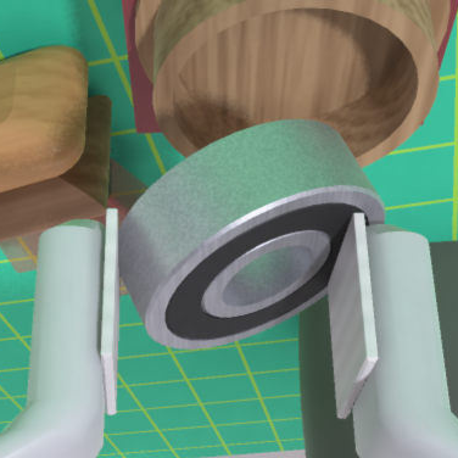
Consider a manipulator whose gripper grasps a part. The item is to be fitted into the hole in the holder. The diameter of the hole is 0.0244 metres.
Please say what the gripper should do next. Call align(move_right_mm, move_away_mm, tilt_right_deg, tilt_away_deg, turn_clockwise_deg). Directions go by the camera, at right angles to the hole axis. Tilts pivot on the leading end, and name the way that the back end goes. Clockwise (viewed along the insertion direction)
align(6.5, 1.4, -24, -4, 0)
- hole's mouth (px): (293, 100)
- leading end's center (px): (231, 211)
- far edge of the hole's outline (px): (293, 173)
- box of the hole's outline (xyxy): [173, 8, 418, 173]
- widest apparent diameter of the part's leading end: 260 px
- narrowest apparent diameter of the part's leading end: 123 px
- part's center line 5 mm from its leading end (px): (254, 253)
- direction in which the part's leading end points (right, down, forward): [-0.40, -0.83, 0.38]
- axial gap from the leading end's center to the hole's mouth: 13.9 mm
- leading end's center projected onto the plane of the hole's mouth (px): (228, 96)
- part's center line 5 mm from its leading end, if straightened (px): (232, 257)
